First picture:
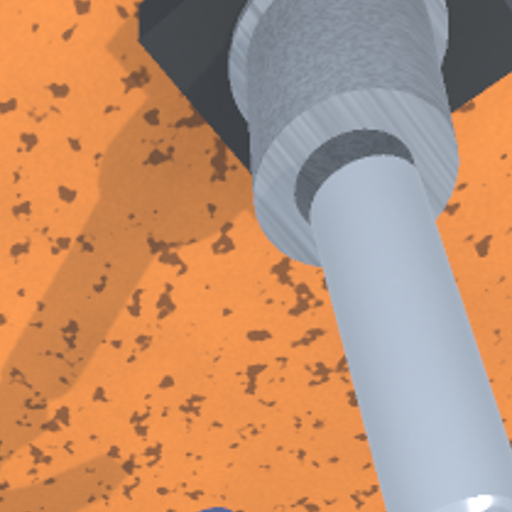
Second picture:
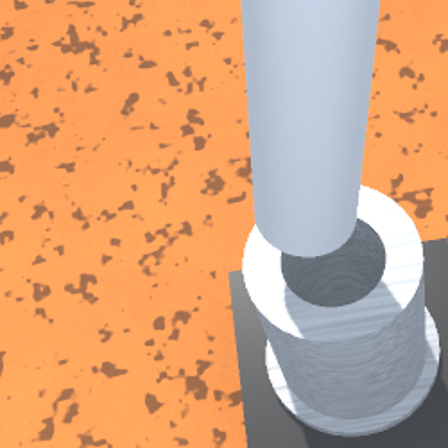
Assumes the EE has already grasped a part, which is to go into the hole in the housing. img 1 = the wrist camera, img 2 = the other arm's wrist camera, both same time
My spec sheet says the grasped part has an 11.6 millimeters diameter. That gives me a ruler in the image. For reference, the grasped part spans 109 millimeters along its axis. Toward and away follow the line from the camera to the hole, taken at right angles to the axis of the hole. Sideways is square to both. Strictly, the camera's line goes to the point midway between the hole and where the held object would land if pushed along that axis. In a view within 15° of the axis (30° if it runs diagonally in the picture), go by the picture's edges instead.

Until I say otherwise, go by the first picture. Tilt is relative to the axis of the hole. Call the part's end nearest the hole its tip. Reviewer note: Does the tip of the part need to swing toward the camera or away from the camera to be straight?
The tip needs to swing 7.0° away from the camera.
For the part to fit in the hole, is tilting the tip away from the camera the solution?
Yes
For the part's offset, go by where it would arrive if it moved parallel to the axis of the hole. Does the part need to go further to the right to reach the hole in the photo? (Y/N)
N
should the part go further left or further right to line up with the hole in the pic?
further left
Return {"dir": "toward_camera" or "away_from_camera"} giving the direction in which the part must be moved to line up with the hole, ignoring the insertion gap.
{"dir": "away_from_camera"}
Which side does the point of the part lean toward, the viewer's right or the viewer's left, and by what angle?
The viewer's left, 5.4°
